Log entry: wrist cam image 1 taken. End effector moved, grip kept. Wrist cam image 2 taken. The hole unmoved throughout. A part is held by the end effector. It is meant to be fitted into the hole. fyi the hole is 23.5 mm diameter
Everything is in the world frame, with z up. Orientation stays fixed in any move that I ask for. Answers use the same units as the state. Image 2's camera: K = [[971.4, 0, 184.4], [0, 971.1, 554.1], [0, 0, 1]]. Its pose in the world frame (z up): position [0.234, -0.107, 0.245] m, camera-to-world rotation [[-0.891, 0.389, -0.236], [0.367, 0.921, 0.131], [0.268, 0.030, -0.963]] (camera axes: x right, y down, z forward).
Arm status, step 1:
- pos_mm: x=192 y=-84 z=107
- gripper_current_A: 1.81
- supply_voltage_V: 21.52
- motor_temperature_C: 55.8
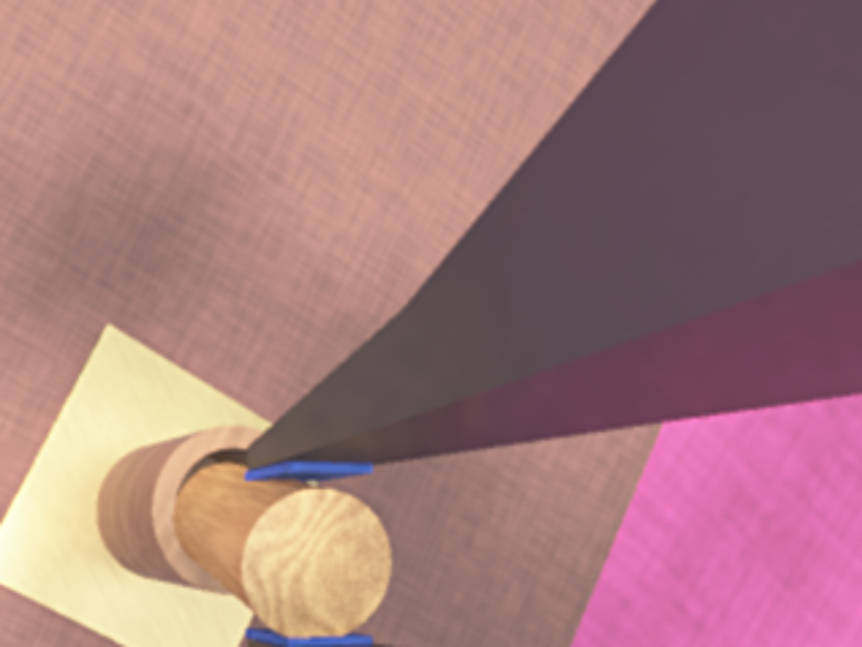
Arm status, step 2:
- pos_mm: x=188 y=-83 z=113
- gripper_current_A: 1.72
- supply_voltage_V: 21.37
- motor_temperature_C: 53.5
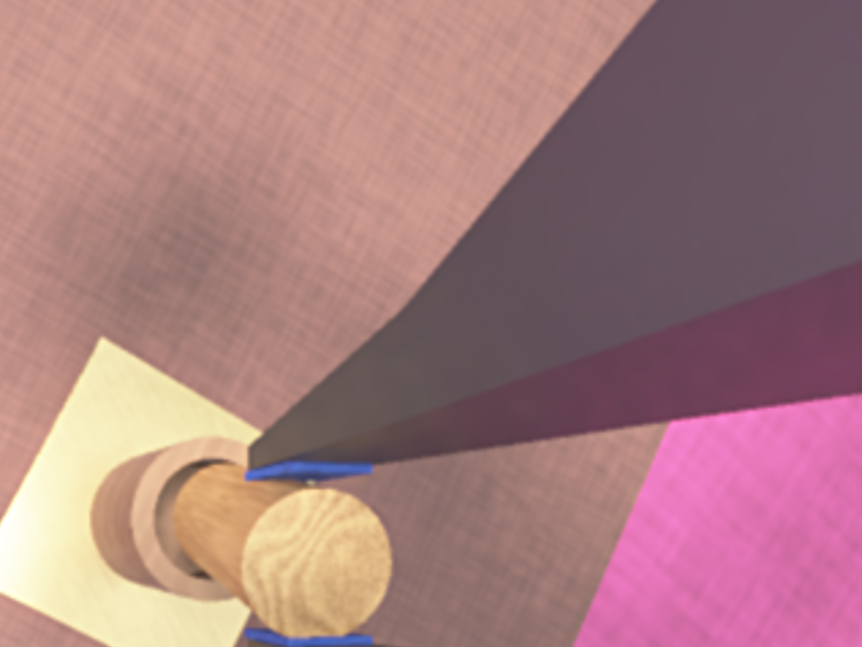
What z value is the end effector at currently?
113 mm
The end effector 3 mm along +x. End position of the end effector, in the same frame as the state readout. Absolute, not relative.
x=191 y=-83 z=113
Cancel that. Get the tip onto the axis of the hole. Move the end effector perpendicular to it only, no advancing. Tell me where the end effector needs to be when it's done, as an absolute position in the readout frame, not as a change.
x=188 y=-83 z=113
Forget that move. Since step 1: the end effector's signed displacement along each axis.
x=-4 y=1 z=6
